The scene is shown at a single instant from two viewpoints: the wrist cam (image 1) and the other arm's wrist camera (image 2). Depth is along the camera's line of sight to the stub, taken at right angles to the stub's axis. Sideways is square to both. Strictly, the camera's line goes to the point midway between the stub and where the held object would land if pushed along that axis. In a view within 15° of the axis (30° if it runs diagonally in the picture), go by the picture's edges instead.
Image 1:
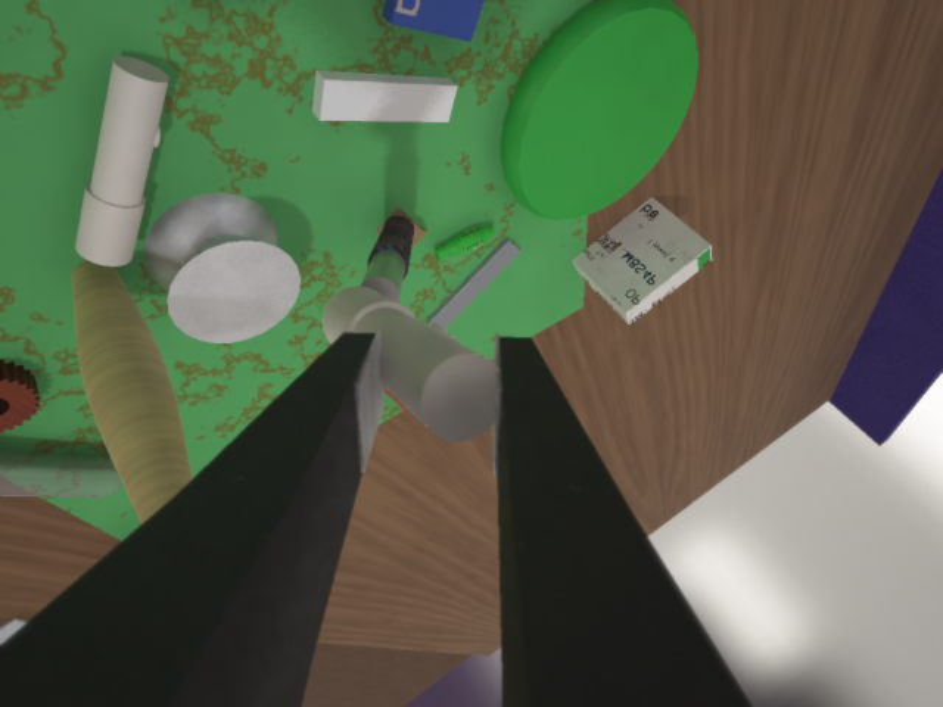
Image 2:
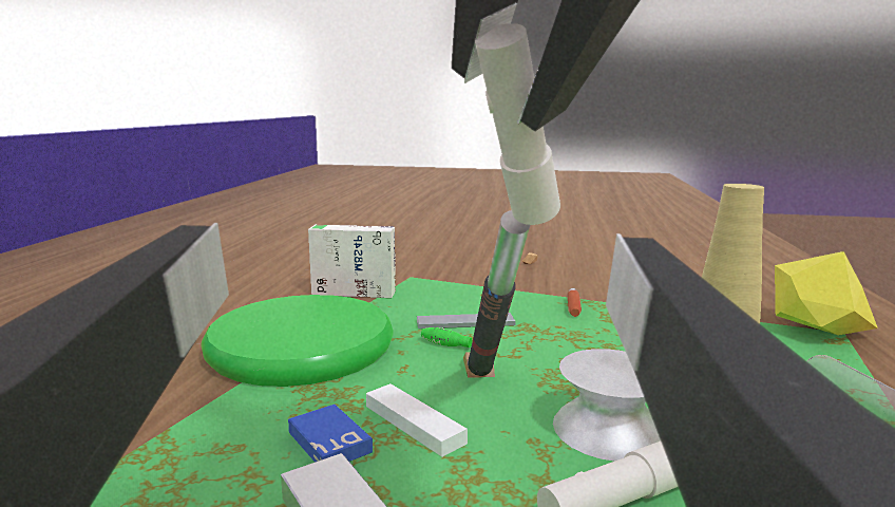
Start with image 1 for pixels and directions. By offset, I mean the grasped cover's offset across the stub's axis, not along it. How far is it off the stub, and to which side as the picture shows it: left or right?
3.5 mm to the left
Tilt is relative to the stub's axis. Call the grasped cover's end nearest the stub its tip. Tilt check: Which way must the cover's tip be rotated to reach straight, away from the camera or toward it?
The tip must be rotated 11° toward the camera.
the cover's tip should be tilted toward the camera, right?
yes
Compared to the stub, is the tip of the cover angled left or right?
Left.
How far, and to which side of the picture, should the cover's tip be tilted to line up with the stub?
18° to the right
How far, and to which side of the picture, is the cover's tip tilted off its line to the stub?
18° to the left
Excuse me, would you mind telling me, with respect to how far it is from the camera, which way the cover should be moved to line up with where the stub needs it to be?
Nearer the camera
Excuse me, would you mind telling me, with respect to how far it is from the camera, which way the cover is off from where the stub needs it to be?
Too far from the camera
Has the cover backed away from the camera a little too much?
Yes
